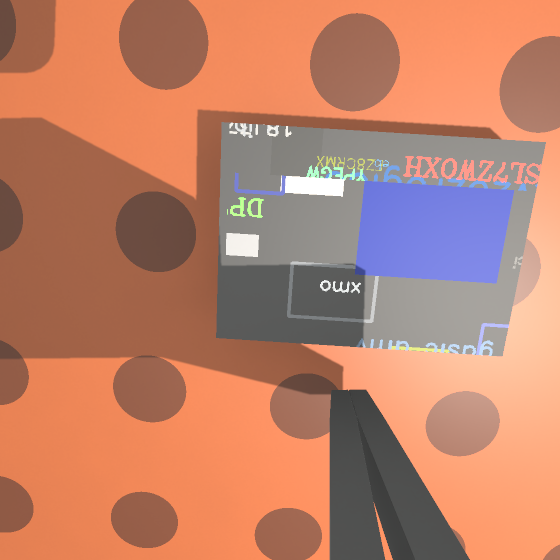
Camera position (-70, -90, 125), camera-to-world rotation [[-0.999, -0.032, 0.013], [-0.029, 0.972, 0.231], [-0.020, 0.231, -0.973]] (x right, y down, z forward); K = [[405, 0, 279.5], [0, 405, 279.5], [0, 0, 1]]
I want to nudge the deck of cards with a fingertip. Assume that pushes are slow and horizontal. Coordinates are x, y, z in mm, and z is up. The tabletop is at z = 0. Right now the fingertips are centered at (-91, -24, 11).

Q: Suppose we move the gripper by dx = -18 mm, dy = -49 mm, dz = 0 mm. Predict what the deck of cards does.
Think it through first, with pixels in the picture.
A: The push goes from (348, 404) to (423, 250).
In the picture, it goes mostly up.
The center of mass is at (364, 242).
The push's line passes right of the center of mass.
Pushing up, right of the center of mass, turns it counterclockwise.
Answer: It slides, and turns counterclockwise by about 25° (seen from above).

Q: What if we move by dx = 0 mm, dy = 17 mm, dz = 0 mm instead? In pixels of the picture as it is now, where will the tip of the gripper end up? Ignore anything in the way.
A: (346, 452)
